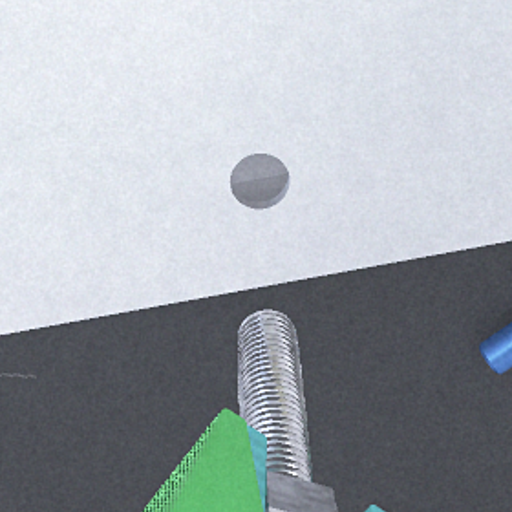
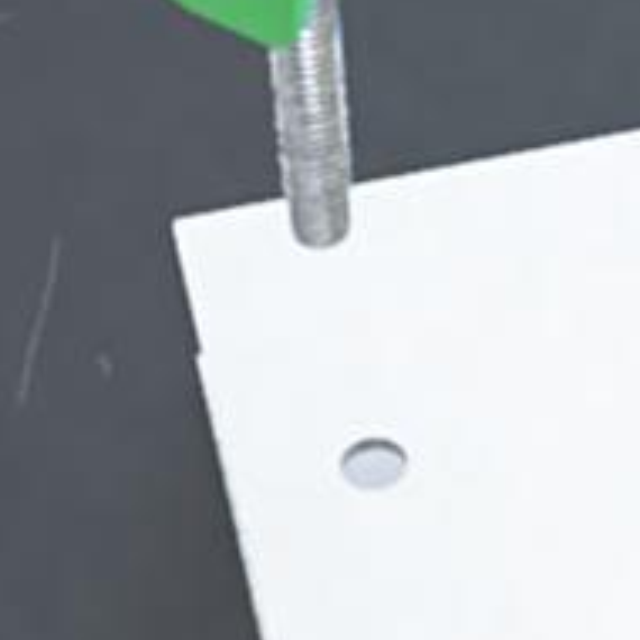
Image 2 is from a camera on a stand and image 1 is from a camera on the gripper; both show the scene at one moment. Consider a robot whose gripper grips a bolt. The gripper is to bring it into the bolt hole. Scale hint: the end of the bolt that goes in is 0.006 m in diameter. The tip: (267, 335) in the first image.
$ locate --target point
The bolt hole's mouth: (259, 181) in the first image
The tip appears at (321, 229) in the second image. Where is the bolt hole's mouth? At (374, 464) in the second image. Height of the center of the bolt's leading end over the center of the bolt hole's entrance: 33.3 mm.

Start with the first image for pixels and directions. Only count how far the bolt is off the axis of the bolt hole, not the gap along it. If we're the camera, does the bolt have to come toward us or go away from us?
toward us
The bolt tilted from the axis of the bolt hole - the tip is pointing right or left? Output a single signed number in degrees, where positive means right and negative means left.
1.7
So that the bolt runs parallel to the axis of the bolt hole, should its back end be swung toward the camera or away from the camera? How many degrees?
Away, 1.5 degrees
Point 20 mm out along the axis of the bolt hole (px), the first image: (271, 254)
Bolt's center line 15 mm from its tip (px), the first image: (272, 413)
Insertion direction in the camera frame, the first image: [-0.06, -0.50, 0.86]
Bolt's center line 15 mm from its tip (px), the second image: (310, 107)
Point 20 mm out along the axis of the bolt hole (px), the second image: (359, 333)
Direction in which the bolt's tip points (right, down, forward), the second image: [-0.02, 0.66, 0.75]
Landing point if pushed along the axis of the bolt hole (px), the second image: (349, 455)
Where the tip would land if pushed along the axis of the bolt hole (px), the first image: (249, 200)
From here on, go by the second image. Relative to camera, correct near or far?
Near
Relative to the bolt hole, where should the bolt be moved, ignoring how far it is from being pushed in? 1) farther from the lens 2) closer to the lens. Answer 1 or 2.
2
